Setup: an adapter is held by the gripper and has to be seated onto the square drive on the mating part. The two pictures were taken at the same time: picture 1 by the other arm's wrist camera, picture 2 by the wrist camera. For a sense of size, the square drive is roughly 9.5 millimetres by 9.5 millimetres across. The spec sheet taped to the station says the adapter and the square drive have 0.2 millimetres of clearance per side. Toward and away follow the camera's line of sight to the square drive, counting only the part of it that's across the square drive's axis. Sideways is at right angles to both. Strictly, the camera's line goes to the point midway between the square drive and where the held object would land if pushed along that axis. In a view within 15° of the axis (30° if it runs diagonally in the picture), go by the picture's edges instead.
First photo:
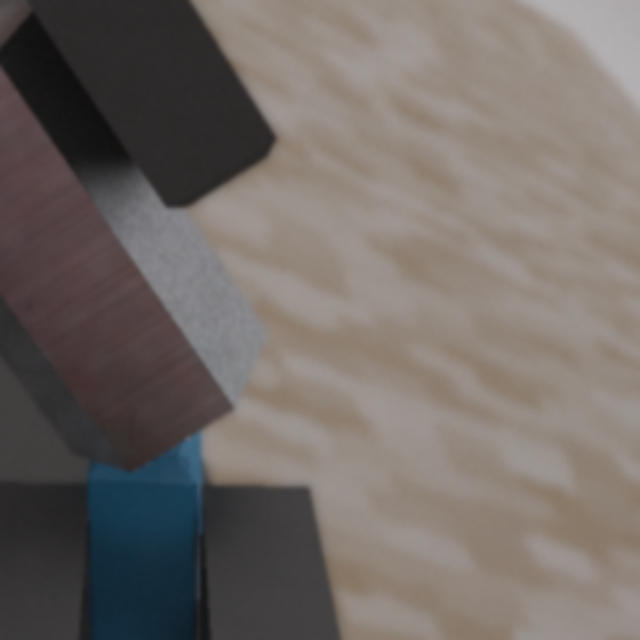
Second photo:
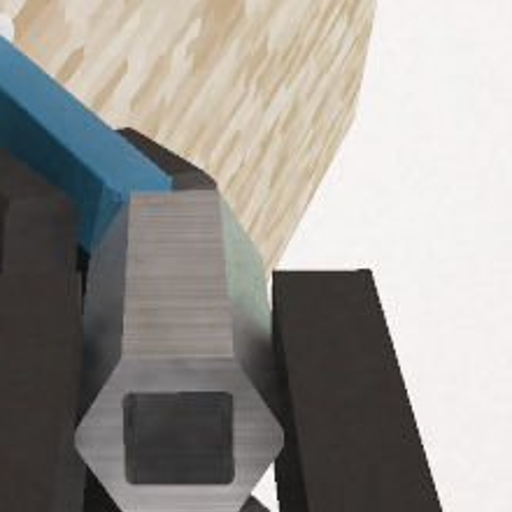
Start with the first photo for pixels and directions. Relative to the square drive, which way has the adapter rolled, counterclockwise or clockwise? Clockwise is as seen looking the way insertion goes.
Counterclockwise

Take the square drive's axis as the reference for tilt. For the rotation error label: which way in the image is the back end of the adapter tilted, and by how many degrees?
Left, 32°

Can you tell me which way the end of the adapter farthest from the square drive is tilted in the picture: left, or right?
Left

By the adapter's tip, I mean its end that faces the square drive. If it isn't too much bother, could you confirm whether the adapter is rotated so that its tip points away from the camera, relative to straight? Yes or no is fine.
No

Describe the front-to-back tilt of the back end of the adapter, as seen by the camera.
Leaning away from the camera

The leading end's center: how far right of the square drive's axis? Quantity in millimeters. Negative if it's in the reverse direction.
2.2

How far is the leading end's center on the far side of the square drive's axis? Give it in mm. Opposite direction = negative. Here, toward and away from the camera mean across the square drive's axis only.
-2.1

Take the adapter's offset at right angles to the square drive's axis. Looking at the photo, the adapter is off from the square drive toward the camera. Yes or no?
Yes
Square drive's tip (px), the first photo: [146, 434]
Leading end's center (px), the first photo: [171, 396]
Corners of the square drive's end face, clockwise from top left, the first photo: [106, 408], [193, 412], [188, 462], [96, 458]
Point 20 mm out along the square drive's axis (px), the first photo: [145, 227]
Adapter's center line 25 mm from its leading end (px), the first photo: [6, 162]
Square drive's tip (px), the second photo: [138, 222]
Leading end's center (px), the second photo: [175, 257]
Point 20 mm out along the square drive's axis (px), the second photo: [236, 313]
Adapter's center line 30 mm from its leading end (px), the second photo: [178, 410]
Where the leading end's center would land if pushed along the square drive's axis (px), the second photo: [152, 235]
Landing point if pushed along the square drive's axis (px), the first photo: [171, 448]

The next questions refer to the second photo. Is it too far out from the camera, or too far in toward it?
Too far out from the camera, 3.0 mm.
